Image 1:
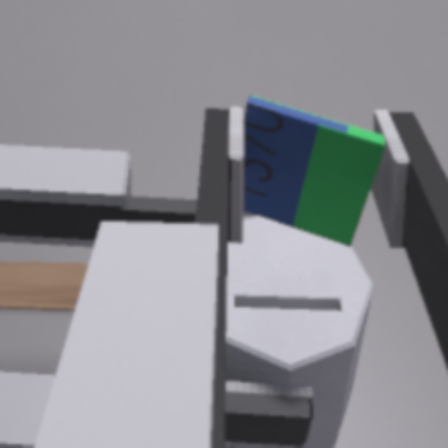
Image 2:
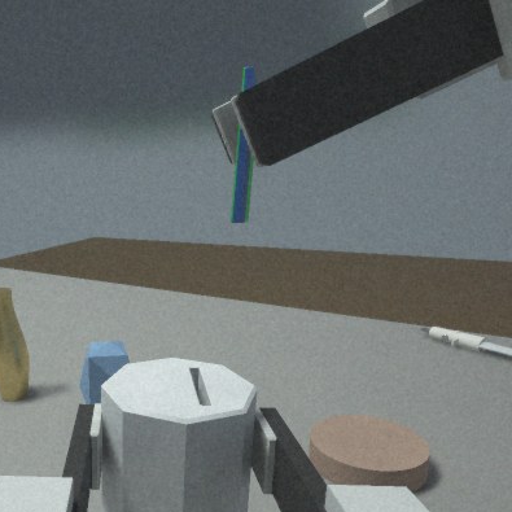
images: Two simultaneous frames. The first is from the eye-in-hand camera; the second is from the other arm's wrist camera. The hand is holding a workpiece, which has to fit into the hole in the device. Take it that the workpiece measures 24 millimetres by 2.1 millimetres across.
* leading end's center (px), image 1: [290, 222]
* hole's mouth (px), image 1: [287, 302]
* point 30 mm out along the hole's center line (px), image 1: [294, 228]
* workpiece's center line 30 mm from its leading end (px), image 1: [314, 126]
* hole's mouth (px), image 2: [199, 384]
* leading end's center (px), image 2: [240, 222]
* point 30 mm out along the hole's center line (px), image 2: [204, 273]
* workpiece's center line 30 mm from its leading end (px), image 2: [251, 90]
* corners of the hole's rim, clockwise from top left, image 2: [189, 366], [199, 367], [211, 404], [200, 404]
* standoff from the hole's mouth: 43.0 mm
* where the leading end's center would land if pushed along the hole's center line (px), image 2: [229, 387]
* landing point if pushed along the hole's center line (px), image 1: [281, 334]
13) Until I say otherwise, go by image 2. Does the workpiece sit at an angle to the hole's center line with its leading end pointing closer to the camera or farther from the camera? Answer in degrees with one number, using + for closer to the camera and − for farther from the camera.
+5.3
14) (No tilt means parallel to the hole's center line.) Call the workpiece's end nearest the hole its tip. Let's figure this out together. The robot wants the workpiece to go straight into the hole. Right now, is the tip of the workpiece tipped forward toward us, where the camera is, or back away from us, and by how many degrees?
Forward toward us, 5.3 degrees.
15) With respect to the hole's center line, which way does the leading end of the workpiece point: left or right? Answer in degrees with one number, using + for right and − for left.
-1.5
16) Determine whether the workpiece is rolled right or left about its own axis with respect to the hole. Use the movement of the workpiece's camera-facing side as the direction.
left
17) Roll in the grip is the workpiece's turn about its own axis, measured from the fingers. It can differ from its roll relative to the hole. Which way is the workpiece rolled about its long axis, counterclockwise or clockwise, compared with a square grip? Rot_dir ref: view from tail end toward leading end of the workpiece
clockwise
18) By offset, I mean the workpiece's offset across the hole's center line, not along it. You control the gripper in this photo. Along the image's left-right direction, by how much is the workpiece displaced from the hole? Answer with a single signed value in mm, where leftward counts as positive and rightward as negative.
-7.7 mm
